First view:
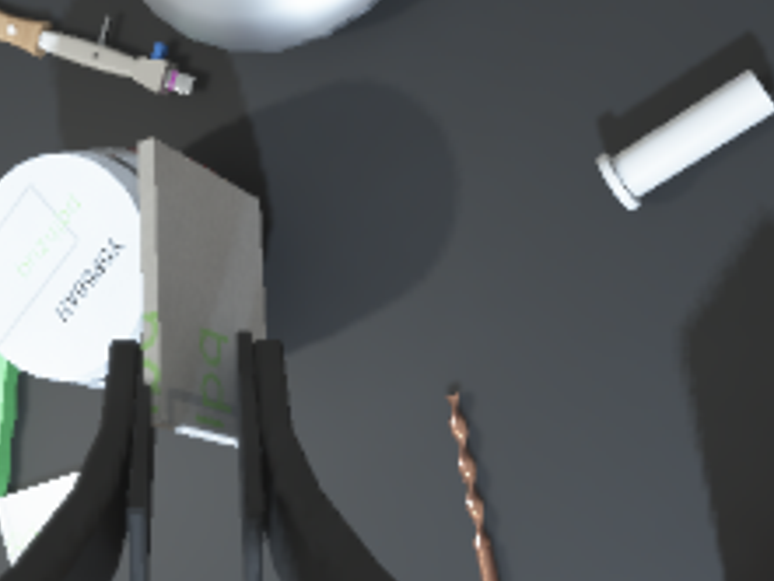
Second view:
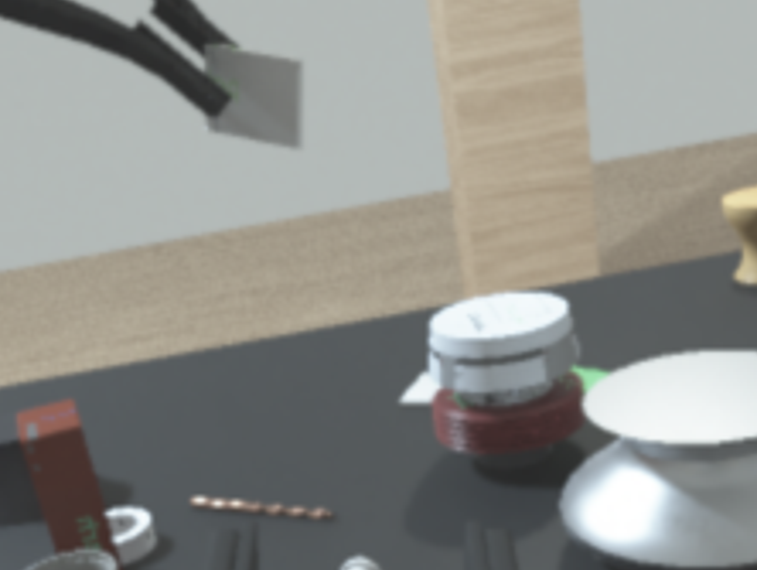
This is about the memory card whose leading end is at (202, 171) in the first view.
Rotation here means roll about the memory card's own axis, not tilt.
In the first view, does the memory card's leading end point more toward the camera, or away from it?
away
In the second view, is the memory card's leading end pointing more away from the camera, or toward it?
toward
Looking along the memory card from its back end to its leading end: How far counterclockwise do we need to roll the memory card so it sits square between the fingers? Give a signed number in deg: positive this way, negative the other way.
-32
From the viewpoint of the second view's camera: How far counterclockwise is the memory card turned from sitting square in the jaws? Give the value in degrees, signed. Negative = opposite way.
-32
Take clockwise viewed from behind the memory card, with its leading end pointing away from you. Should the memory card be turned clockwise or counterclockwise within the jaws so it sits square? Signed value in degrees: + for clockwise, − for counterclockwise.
32
